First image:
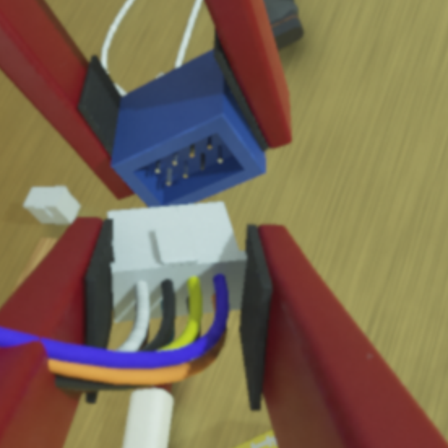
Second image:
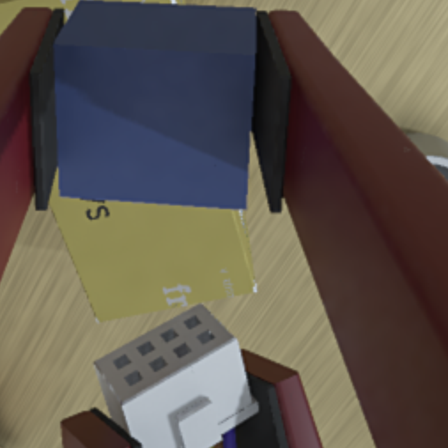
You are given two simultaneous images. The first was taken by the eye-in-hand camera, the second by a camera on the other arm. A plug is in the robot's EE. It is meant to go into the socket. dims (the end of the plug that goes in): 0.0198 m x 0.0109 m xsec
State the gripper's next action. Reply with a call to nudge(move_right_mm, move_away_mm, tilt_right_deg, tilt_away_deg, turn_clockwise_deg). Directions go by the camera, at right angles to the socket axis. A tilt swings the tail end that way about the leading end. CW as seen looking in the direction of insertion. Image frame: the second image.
nudge(-1.0, 9.5, -13, 0, -34)
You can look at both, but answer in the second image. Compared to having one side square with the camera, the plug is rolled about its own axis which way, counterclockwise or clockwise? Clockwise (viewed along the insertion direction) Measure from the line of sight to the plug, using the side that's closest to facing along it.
clockwise
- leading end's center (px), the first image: (165, 230)
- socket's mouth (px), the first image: (188, 170)
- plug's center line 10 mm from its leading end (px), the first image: (174, 269)
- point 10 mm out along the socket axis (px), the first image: (186, 205)
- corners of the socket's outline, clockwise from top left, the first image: (132, 171), (217, 132), (245, 169), (162, 205)
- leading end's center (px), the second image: (163, 349)
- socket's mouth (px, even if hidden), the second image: (159, 172)
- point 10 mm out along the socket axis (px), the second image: (158, 227)
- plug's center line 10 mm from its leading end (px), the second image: (177, 398)
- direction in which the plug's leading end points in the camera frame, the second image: [-0.22, -0.90, -0.37]
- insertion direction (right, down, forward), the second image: [0.01, -0.92, -0.38]
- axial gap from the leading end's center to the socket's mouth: 2.5 cm
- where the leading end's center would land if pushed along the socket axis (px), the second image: (165, 208)
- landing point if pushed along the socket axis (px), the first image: (172, 136)
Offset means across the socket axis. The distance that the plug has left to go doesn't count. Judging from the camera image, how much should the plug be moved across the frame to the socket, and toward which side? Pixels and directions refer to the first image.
4 mm toward the right
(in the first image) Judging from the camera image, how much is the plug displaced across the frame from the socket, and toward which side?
4 mm toward the left
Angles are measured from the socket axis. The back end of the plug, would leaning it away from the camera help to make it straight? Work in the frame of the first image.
Yes
